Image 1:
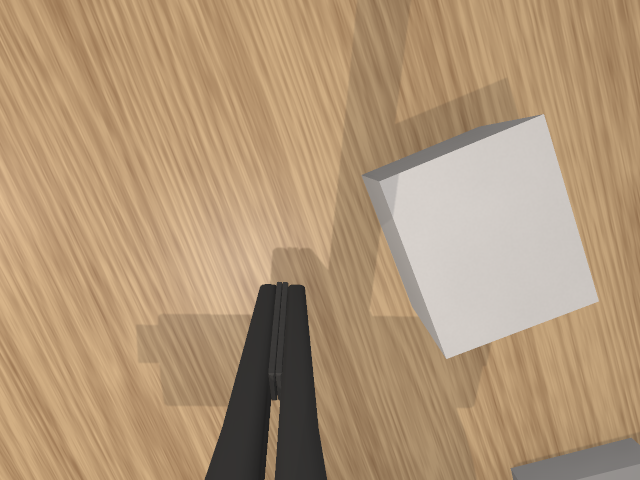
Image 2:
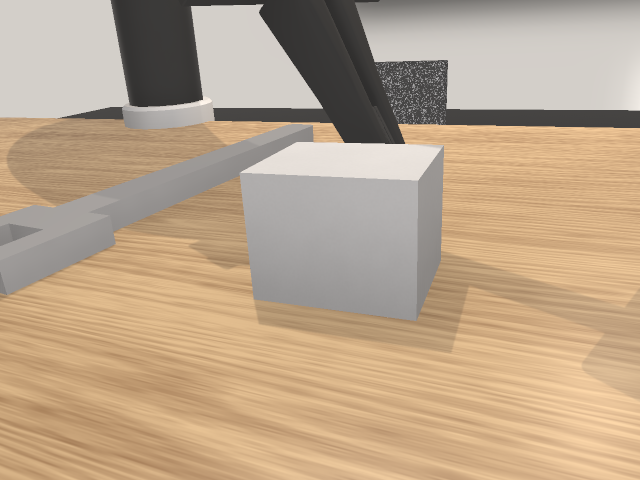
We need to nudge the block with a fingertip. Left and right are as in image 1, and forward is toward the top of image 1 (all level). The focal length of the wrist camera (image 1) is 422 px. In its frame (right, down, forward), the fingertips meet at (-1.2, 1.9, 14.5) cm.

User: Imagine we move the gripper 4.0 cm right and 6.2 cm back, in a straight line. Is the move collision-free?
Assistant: Yes.

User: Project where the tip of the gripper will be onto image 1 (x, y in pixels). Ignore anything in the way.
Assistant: (393, 456)

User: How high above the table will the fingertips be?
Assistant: 1.8 cm
